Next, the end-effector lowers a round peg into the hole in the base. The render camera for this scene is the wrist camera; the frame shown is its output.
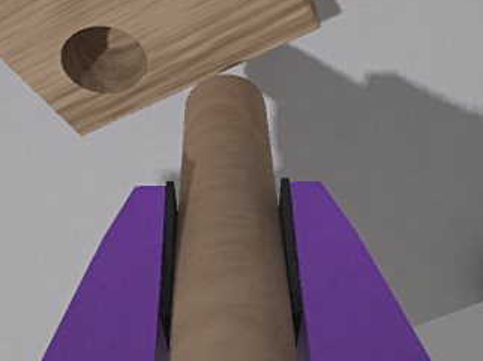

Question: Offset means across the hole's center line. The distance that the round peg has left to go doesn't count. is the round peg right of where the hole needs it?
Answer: yes

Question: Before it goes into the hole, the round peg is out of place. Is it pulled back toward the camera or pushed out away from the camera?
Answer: Pushed out

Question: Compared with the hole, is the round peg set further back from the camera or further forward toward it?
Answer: Further back

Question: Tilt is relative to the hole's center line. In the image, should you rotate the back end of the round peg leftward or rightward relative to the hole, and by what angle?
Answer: Rightward, 3°

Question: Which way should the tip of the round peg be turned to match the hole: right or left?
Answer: Left

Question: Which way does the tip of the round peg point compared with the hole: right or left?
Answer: Right

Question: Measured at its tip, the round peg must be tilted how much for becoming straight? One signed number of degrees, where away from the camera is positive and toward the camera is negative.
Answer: -12°

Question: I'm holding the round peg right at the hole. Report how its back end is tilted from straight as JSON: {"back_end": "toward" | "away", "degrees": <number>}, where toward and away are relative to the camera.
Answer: {"back_end": "toward", "degrees": 12}

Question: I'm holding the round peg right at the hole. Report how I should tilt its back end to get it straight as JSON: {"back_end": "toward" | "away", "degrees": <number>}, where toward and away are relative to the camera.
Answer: {"back_end": "away", "degrees": 12}
